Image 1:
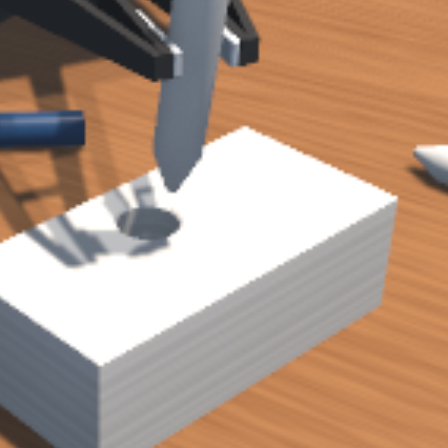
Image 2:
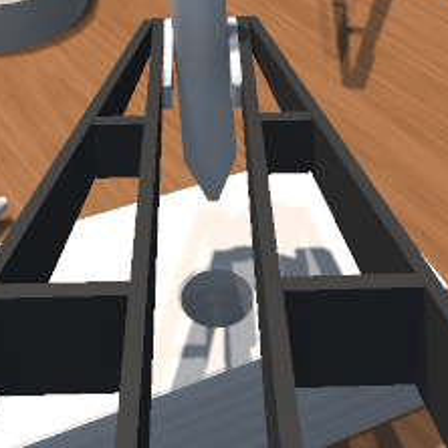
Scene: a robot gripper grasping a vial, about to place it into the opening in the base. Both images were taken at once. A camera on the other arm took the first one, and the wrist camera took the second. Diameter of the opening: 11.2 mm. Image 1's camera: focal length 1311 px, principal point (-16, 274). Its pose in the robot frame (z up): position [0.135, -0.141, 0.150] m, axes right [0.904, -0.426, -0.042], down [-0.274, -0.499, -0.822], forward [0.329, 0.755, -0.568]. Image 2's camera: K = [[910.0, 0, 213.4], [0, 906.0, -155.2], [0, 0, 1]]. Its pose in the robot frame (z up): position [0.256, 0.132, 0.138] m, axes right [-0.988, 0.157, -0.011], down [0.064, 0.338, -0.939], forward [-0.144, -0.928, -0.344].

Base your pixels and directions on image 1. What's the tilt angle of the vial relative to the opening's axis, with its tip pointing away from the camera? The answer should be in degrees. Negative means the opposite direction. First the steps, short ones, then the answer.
If it were straight, the vial would be seen about 59° from end-on
It's seen about 56° from end-on
Its rear end leans 59 - 56 = 3° closer to the camera, so its tip points farther from the camera
Final answer: 3
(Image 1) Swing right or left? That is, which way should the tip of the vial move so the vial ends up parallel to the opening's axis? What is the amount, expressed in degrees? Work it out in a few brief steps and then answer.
Tip at (171, 188)
30 mm back along its center line: (196, 27)
If it were straight, that would be at (179, 21)
The difference has a component of 17.1 px right
At about 6.58 px/mm, that's 17.1 / 6.58 = 2.6 mm
Its rear end leans asin(2.6 / 30) = 5° that way, so its tip points left
Final answer: right, 5°
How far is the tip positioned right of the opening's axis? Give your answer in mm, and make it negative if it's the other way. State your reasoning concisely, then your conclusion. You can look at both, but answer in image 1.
Tip at (171, 188), opening at (148, 221)
Gap along the axis ≈ 11.3 mm
Pushed straight in, it lands at (169, 245)
Its miss has a component of 21.9 px right
Scale that way ≈ 5.78 px/mm
Offset = 21.9 / 5.78 = 3.8 mm
Final answer: 3.8
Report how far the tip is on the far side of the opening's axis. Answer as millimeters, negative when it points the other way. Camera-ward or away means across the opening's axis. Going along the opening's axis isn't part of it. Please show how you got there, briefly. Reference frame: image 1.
Image 1: tip at (171, 188), opening at (148, 221)
Image 2: tip at (213, 197), opening at (217, 295)
Let g be the gap along the axis, d the offset away from image 1's camera, and s the offset to the right in image 1
s ≈ 3.8 mm
In image 1 it looks 5.5 mm out along the axis: 0.84 g + 0.54 d - 0.01 s = 5.5
In image 2 it looks 13.9 mm out along the axis: 0.69 g - 0.66 d + 0.3 s = 13.9
Solving: g = 11.4 mm, d = -7.4 mm
Final answer: -7.4
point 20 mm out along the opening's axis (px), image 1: (151, 120)
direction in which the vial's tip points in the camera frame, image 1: [-0.04, 0.78, 0.62]
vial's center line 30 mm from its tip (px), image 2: (199, 25)
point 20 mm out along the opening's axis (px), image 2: (215, 190)
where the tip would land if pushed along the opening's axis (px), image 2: (214, 253)
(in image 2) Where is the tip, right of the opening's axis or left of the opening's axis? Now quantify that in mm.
left, 0.4 mm
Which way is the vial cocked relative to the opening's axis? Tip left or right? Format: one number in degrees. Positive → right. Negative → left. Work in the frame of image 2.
3
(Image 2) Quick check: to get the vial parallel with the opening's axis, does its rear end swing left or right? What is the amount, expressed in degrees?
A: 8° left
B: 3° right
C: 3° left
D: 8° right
B
